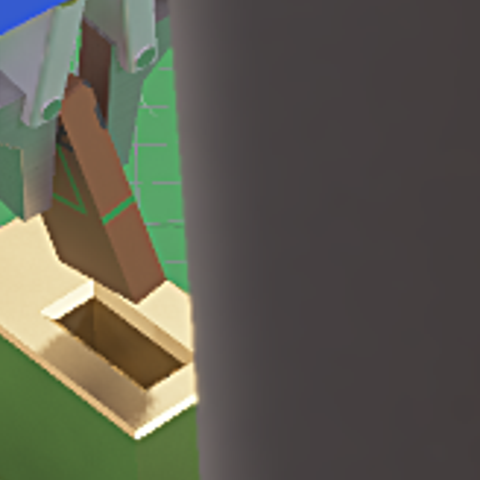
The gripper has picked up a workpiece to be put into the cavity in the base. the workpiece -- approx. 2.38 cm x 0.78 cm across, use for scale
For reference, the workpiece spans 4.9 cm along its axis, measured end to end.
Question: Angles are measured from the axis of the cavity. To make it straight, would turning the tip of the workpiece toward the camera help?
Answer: No
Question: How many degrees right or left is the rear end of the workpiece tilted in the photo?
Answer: 16° left.
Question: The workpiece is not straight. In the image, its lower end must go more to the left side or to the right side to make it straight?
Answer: left
